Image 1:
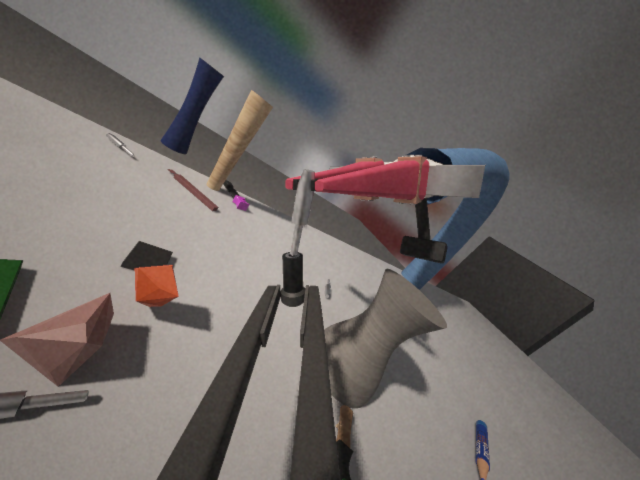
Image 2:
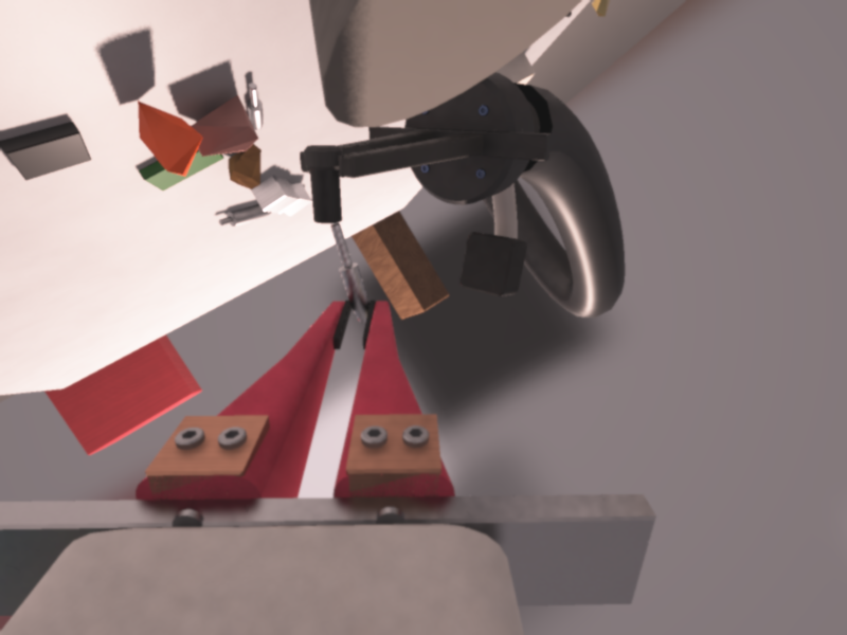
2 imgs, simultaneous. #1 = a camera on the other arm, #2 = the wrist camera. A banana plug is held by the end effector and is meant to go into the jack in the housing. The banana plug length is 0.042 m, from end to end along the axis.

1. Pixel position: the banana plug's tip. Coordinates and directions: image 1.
[293, 254]
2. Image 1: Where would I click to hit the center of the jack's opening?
[292, 255]
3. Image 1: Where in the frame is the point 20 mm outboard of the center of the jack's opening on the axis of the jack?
[291, 217]
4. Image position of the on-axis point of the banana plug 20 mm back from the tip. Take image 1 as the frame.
[300, 218]
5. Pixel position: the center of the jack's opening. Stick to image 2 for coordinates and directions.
[328, 220]
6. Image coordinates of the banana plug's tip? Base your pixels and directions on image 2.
[334, 223]
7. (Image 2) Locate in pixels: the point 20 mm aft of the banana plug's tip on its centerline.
[349, 271]
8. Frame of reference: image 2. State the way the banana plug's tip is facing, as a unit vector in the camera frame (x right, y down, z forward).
[-0.23, -0.89, -0.39]
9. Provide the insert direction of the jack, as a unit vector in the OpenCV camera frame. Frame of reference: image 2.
[0.01, -0.92, -0.39]
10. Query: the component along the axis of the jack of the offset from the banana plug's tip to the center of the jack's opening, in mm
2
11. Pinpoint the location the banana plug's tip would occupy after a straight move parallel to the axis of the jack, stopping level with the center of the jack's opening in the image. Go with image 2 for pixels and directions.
[334, 219]
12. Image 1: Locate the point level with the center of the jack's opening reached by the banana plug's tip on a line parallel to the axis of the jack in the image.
[293, 257]
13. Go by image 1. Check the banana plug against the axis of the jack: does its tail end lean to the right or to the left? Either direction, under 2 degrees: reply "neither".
Right
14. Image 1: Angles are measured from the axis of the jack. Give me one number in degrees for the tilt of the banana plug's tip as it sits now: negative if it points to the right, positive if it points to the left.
+10°
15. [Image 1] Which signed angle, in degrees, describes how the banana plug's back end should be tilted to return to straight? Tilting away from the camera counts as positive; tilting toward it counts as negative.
+10°
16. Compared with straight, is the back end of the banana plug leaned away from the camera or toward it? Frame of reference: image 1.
Toward the camera
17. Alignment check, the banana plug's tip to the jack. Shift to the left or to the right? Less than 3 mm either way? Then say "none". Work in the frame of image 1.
none
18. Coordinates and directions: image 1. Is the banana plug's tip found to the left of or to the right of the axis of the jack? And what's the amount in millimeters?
0 mm
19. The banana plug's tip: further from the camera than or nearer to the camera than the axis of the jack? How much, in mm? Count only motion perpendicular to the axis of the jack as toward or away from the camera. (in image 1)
3 mm nearer
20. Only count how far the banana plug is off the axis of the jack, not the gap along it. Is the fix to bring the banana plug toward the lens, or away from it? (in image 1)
Away from the lens, 3 mm.
